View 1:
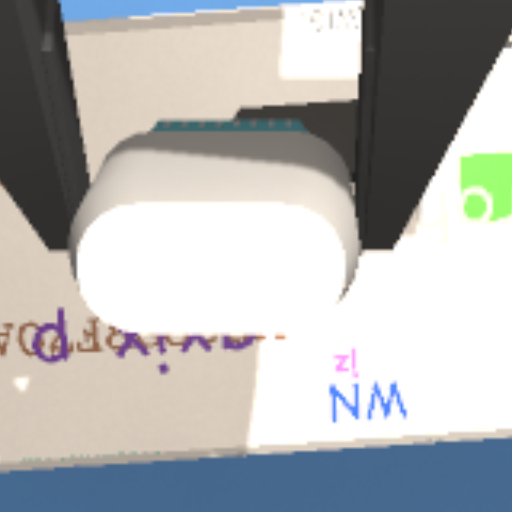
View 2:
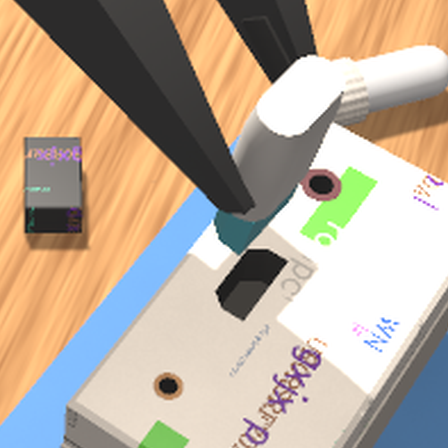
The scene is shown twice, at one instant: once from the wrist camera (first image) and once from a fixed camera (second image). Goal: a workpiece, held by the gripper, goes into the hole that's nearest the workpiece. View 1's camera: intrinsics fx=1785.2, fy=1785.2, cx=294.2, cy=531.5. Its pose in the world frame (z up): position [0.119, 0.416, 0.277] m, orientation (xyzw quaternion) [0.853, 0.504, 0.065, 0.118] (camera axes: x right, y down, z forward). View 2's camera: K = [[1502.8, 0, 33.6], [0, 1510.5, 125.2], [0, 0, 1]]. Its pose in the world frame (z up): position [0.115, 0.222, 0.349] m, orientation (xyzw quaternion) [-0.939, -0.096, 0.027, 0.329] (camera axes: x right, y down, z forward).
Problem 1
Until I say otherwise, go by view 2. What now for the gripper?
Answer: Swing the workpiece's tail end 6° to the left and 2° away from the viewer, pivoting on its tip. Roll it 4° anticlockwise, as seen from its tail end. Move the workpiece 2.9 mm to the right and 6.2 mm away from the viewer. Then slide it straight in.
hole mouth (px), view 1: (302, 144)
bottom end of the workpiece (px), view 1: (229, 164)
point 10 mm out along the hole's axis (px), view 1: (301, 149)
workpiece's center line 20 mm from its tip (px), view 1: (221, 209)
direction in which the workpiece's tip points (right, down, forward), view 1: [0.00, -0.38, 0.92]
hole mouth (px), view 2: (248, 280)
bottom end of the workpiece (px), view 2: (249, 214)
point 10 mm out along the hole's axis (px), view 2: (254, 255)
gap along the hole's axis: 32.8 mm
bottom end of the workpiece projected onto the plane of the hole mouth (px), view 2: (230, 300)
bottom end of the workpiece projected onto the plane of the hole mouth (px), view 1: (242, 145)
